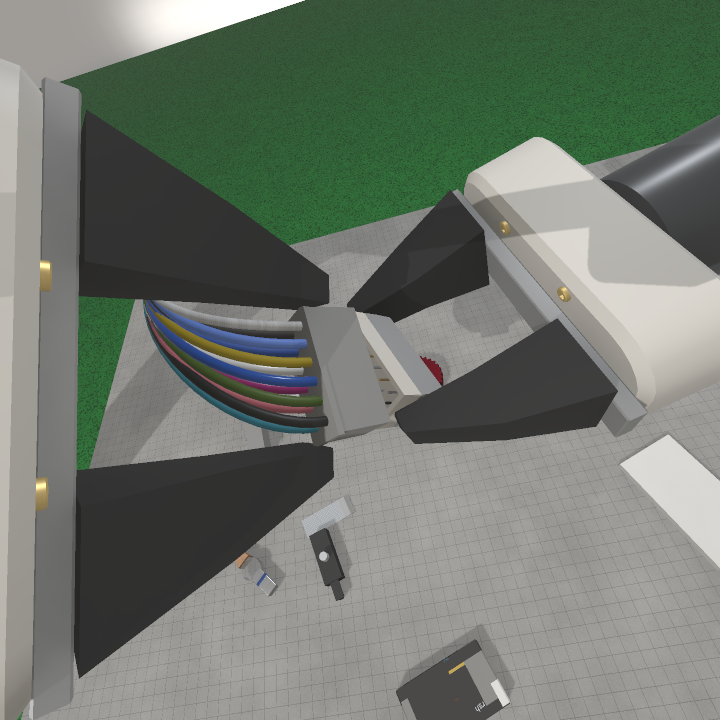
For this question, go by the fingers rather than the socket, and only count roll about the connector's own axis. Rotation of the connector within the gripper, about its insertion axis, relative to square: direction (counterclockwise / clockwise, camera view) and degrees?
counterclockwise, 21.2°
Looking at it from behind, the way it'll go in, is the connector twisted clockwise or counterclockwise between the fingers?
counterclockwise
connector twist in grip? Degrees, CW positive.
-21.2°
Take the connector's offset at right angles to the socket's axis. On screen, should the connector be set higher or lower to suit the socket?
higher
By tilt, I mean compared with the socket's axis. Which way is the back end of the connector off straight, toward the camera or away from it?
Away from the camera, by 5.2°.
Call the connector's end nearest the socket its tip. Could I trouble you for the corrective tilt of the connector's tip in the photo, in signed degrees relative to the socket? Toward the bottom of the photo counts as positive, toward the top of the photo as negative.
+5.0°
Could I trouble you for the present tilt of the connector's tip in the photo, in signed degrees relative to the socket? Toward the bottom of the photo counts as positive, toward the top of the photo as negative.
-5.0°
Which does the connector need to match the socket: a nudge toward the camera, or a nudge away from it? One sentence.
It needs a nudge away from the camera.
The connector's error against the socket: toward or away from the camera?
Toward
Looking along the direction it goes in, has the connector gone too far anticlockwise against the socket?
No
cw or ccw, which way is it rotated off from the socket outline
cw
